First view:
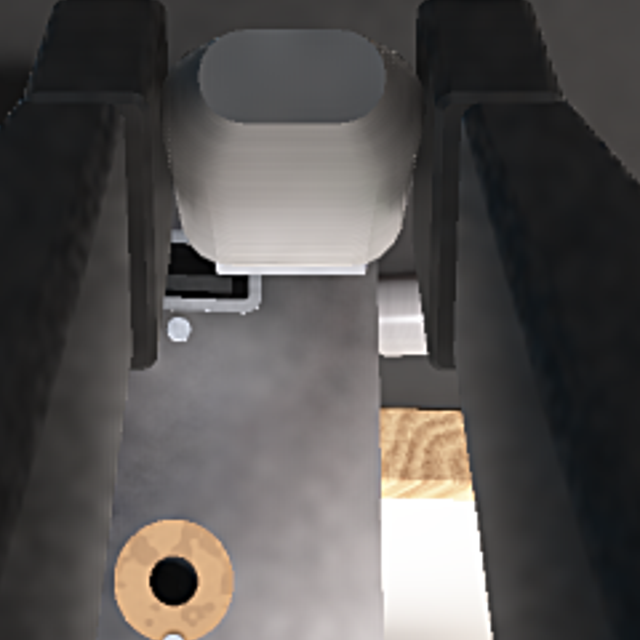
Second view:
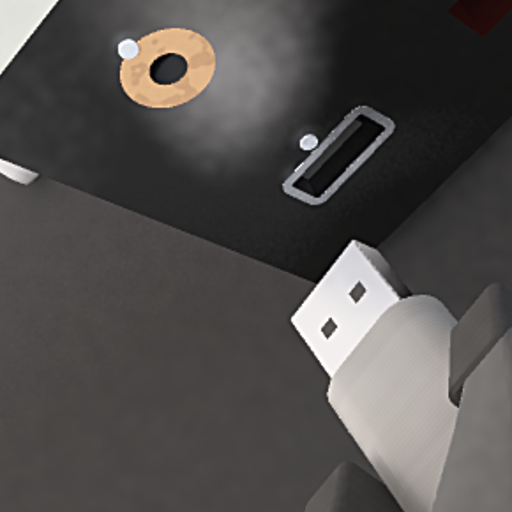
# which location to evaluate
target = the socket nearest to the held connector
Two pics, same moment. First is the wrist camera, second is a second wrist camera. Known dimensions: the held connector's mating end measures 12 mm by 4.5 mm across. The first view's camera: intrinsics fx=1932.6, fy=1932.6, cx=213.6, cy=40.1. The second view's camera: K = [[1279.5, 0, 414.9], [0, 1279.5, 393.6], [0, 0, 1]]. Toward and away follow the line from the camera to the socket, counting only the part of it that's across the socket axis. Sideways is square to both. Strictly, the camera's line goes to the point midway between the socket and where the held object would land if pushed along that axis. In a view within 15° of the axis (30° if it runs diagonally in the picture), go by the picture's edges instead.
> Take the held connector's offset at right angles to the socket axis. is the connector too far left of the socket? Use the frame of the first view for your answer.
no

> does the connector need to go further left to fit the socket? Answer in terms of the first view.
yes

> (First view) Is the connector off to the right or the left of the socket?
It's off to the right.

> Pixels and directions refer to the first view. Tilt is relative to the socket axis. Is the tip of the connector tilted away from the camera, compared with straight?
Yes

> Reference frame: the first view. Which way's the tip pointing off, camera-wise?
Away from the camera.

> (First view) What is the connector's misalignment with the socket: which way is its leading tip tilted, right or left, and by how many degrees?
Right, 8.0 degrees
